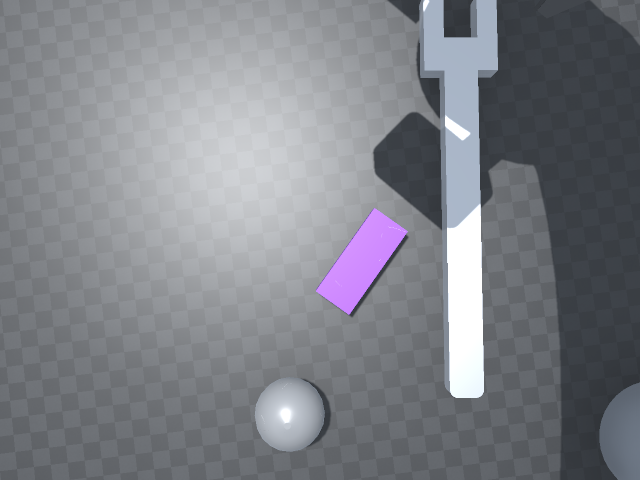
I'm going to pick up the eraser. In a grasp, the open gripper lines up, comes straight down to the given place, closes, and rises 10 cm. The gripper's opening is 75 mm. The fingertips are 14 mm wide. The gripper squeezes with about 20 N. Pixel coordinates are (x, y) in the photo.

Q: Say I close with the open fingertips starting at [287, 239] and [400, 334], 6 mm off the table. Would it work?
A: Yes.
